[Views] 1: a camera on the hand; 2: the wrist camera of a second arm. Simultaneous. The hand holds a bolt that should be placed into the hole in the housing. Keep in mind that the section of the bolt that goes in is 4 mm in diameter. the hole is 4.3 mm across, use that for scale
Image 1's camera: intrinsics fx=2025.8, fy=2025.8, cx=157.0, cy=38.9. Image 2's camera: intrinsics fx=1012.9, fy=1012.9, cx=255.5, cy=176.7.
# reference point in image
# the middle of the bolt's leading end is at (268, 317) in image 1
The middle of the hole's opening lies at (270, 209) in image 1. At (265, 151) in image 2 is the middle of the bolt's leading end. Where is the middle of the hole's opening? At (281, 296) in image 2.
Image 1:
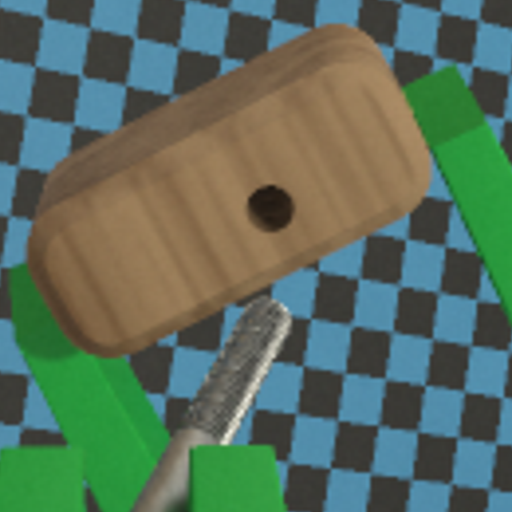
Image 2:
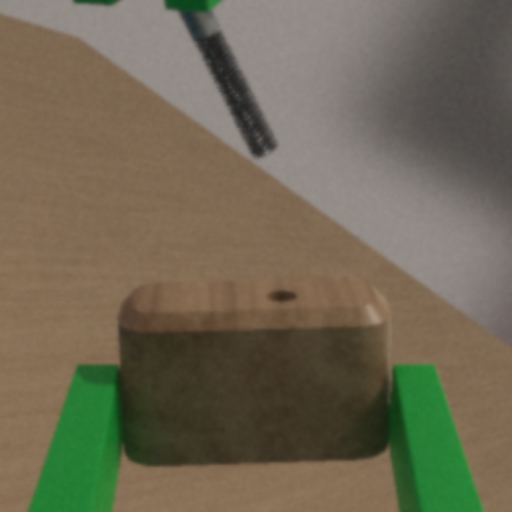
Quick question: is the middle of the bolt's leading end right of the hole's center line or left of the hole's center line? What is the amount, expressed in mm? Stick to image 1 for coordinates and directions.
Left, 1.0 mm

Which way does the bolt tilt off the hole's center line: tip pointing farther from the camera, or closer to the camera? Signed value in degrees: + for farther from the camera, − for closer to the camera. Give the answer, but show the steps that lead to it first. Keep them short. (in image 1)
Tip at (268, 317)
20 mm back along its center line: (181, 477)
If it were straight, that would be at (277, 410)
The difference has a component of 68.7 px farther from the camera
At about 13.76 px/mm, that's 68.7 / 13.76 = 5.0 mm
Its back end leans asin(5.0 / 20) = 14° that way, so its tip points closer to the camera
So: -14

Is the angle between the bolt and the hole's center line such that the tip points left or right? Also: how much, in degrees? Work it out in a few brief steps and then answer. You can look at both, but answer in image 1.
Tip at (268, 317)
20 mm back along its center line: (181, 477)
If it were straight, that would be at (277, 410)
The difference has a component of 103.1 px left
At about 14.51 px/mm, that's 103.1 / 14.51 = 7.1 mm
Its back end leans asin(7.1 / 20) = 21° that way, so its tip points right
So: Right, 21°

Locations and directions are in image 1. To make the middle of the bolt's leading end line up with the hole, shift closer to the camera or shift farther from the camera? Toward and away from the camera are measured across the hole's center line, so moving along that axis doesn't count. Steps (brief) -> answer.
Image 1: tip at (268, 317), hole at (270, 209)
Image 2: tip at (265, 151), hole at (281, 296)
Let g be the gap along the axis, d the offset away from image 1's camera, and s the offset to the right in image 1
s ≈ -1.0 mm
In image 1 it looks 8.3 mm out along the axis: 0.26 g + 0.96 d + 0.01 s = 8.3
In image 2 it looks 18.5 mm out along the axis: 0.94 g - 0.34 d - 0.11 s = 18.5
Solving: g = 20.7 mm, d = 3.1 mm
So: Closer
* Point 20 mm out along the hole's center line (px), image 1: (277, 277)
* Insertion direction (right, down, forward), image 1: [0.03, -0.18, 0.98]
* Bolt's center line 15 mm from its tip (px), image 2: (213, 47)
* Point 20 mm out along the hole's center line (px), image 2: (280, 151)
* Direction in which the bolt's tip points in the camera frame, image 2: [0.43, 0.84, 0.33]
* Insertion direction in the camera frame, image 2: [0.01, 0.97, 0.24]
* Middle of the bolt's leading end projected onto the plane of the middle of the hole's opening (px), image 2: (267, 302)
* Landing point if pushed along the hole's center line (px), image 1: (262, 242)
